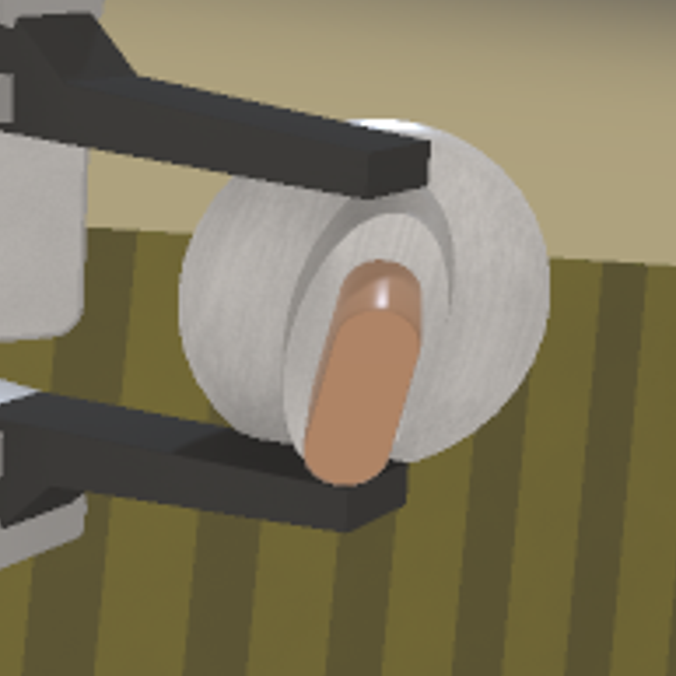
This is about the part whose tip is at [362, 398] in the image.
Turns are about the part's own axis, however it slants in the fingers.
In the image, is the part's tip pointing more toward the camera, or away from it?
Toward
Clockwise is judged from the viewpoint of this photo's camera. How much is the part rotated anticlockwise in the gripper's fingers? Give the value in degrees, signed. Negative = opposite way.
-11
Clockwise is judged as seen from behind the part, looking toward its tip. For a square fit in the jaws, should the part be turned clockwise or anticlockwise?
Clockwise
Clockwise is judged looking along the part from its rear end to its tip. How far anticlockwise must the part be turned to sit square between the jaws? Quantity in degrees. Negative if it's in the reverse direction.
-11
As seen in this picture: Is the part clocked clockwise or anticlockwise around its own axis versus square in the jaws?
Clockwise
